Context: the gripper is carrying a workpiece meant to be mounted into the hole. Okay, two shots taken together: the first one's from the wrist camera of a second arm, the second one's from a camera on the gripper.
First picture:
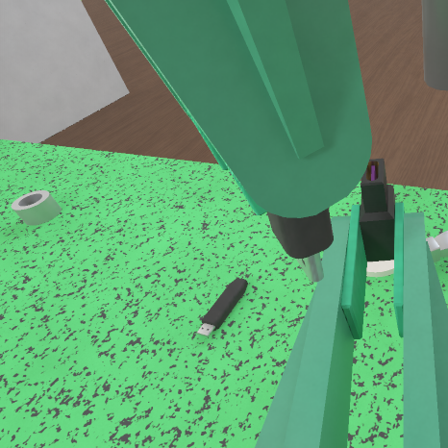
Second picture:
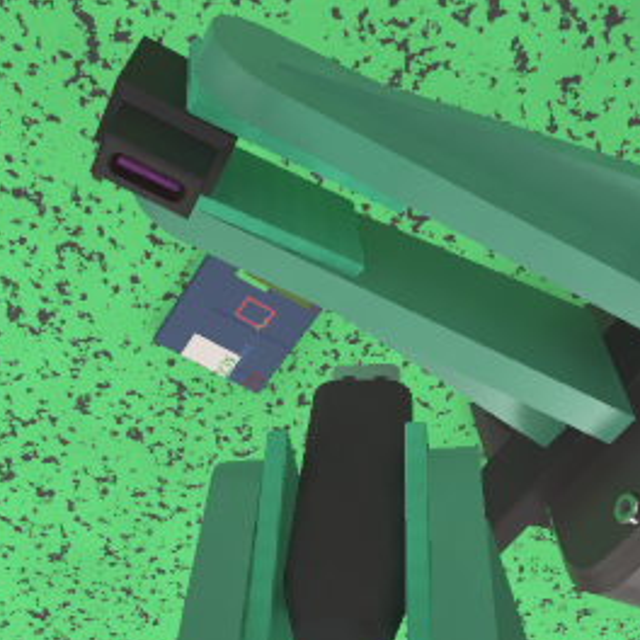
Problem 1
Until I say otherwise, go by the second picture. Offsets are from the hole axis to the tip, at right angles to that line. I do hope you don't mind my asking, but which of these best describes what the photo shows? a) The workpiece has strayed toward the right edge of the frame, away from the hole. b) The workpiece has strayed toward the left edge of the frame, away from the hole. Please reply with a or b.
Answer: a

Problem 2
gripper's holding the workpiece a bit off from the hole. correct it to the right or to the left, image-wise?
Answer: to the left

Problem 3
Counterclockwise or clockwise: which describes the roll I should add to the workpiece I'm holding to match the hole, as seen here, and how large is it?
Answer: Clockwise, 31°.

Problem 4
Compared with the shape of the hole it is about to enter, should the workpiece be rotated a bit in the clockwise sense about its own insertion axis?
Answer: Yes

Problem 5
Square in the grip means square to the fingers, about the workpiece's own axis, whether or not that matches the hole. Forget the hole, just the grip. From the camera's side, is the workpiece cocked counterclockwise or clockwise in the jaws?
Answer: clockwise

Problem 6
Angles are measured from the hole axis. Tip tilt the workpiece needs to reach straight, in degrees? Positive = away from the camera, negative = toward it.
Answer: -4°

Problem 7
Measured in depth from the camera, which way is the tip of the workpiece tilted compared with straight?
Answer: Away from the camera

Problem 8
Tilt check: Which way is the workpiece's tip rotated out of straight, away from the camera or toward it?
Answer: The tip is rotated 4° away from the camera.

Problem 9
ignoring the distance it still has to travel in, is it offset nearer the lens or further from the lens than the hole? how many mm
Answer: further from the lens, 16.5 mm

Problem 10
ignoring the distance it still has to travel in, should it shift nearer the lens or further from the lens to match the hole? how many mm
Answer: nearer the lens, 16.5 mm

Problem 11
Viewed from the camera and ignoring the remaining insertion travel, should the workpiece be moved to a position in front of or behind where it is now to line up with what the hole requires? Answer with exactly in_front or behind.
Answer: in_front
